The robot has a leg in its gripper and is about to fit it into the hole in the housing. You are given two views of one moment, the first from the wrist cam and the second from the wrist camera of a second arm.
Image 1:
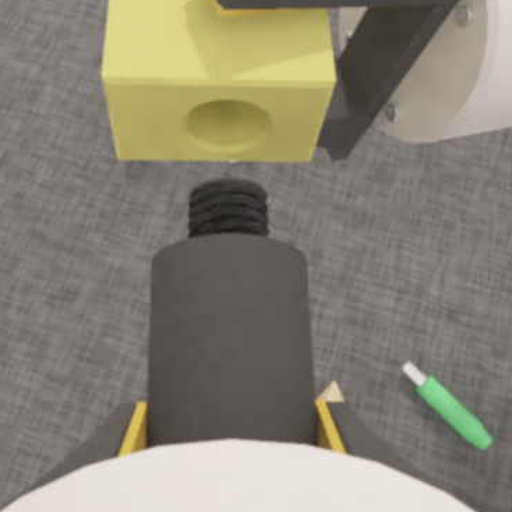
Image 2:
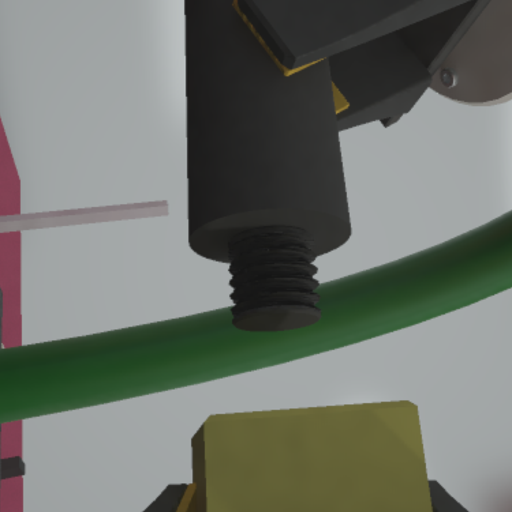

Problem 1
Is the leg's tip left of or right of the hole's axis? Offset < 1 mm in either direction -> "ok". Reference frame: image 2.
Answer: ok
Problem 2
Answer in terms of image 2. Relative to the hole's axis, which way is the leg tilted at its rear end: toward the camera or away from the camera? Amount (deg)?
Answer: 0 deg
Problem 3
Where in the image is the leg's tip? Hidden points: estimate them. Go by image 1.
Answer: (227, 195)
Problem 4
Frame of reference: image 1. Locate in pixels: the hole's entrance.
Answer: (226, 128)
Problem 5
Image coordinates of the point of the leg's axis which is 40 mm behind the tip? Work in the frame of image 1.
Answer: (231, 403)
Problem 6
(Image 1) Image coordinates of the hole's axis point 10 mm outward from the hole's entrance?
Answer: (227, 168)
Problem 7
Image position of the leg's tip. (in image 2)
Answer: (277, 322)
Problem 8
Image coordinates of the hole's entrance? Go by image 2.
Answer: (284, 418)
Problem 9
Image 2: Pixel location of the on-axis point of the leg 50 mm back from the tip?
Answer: (258, 74)
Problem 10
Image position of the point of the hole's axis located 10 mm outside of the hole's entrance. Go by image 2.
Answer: (279, 357)
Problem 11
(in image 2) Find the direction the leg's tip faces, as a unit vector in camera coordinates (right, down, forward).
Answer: [0.09, 0.95, -0.31]
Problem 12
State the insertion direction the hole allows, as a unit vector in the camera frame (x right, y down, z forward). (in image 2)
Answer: [0.09, 0.95, -0.31]
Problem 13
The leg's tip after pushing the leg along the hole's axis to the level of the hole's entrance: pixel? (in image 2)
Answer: (284, 418)
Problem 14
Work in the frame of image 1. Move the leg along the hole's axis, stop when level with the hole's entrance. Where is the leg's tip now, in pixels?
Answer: (226, 128)
